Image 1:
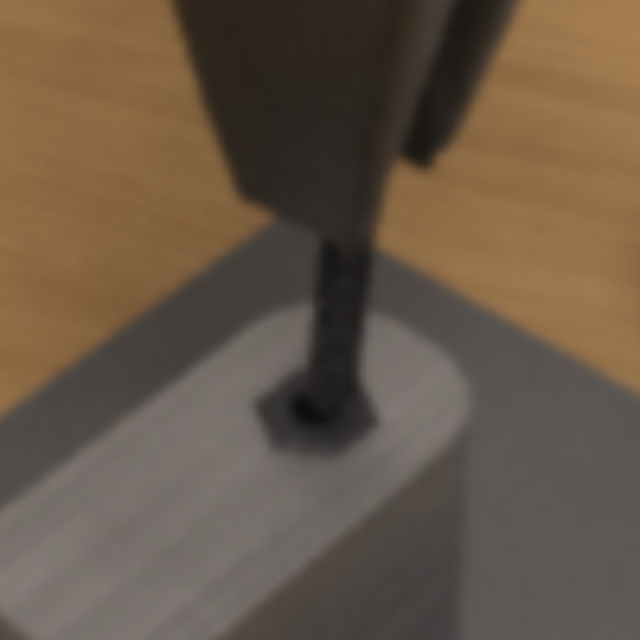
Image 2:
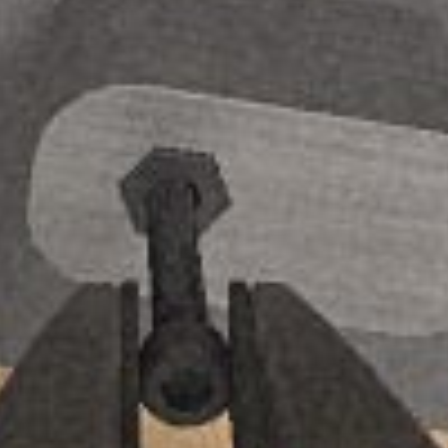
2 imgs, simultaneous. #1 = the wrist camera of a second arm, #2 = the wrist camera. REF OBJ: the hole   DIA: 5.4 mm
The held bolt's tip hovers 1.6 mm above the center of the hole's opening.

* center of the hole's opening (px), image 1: (316, 406)
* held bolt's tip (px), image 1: (331, 394)
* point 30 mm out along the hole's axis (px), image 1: (312, 151)
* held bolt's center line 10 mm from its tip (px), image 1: (339, 319)
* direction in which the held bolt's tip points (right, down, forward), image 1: [-0.02, 0.64, 0.77]
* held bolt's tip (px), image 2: (168, 196)
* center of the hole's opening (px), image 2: (175, 198)
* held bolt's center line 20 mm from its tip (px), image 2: (177, 290)
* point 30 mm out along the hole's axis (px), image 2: (185, 377)
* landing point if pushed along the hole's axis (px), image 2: (168, 188)
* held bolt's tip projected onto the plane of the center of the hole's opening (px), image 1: (331, 406)
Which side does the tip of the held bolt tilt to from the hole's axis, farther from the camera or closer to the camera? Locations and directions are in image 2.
farther
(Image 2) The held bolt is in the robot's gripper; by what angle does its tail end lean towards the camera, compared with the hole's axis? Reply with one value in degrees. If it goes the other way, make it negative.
5.5
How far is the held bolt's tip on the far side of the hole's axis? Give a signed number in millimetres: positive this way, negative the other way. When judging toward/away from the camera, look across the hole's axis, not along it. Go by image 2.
-1
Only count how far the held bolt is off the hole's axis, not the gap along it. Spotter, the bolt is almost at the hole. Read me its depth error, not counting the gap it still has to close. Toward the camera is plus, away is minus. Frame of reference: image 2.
+1 mm
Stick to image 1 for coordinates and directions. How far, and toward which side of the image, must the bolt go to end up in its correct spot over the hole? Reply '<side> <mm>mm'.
left 1mm
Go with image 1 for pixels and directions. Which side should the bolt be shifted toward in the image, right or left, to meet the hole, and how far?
Left, 1 mm
